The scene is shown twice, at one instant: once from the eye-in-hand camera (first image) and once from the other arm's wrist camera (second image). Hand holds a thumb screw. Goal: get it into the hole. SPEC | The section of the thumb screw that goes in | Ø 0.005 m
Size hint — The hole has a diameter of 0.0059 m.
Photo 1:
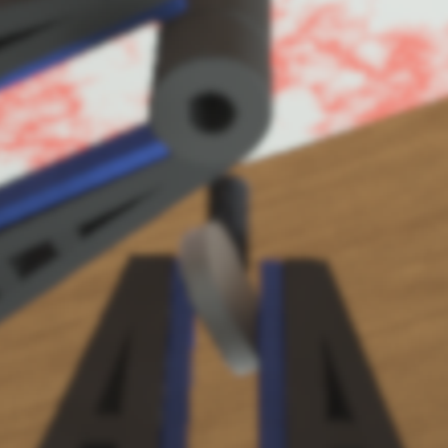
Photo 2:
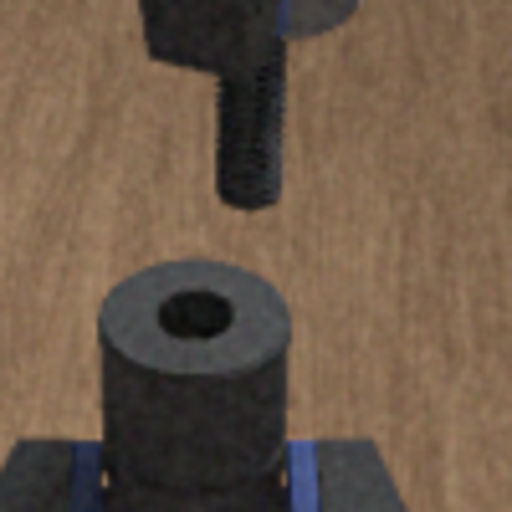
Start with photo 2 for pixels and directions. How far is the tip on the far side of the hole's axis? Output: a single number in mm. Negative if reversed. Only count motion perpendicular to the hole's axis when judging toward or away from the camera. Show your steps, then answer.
Photo 2: tip at [249, 193], hole at [194, 314]
Photo 1: tip at [228, 190], hole at [210, 113]
Let g be the gap along the axis, d the offset away from photo 2's camera, and s the offset to the right in photo 2
s ≈ 3.9 mm
In photo 2 it looks 8.7 mm out along the axis: 0.78 g + 0.63 d - 0.01 s = 8.7
In photo 1 it looks 2.4 mm across the axis (right is positive): 0.9 d + 0.44 s = 2.4
Solving: g = 10.6 mm, d = 0.8 mm
=> 0.8
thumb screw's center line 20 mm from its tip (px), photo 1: [225, 306]
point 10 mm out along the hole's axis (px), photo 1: [207, 162]
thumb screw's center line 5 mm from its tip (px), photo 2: [250, 135]
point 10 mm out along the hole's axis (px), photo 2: [194, 206]
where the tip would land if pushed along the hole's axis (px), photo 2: [246, 308]
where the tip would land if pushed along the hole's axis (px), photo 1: [230, 138]
